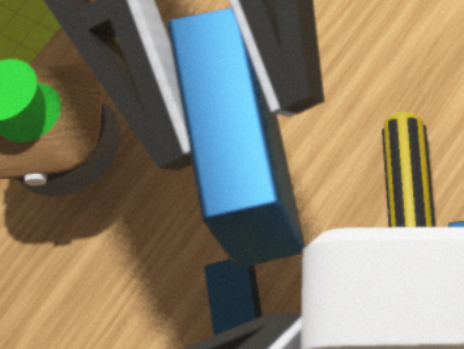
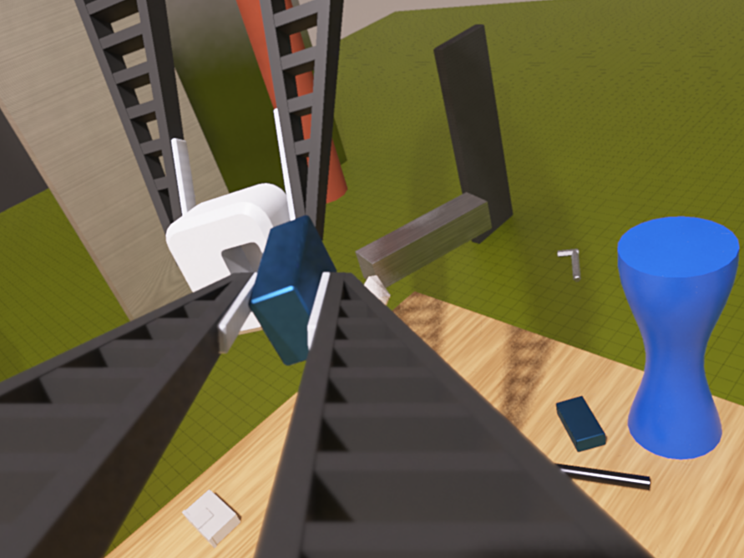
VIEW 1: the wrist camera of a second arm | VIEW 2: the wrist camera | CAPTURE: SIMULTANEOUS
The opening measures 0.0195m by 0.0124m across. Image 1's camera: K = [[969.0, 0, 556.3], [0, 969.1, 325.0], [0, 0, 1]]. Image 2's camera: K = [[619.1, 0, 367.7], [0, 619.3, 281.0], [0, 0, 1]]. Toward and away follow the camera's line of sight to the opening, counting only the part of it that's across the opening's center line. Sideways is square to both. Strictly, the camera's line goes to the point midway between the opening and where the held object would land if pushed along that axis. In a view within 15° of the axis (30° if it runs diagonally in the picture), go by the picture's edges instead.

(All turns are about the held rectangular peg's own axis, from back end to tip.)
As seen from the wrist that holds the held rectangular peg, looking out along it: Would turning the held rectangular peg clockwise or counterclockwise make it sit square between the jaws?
Clockwise

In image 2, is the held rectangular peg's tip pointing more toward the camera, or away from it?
Away

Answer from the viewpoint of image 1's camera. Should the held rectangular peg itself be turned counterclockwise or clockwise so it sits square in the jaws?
Counterclockwise
